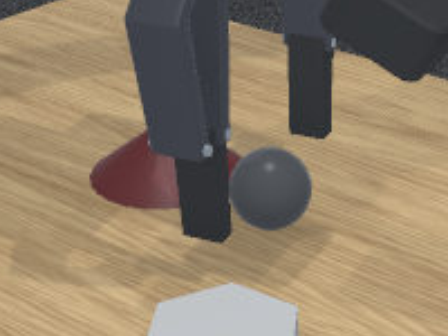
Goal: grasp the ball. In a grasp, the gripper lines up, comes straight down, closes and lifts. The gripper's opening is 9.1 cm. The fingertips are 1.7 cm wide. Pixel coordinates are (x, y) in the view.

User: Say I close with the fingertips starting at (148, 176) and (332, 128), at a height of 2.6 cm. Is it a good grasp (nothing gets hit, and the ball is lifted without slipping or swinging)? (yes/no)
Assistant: no
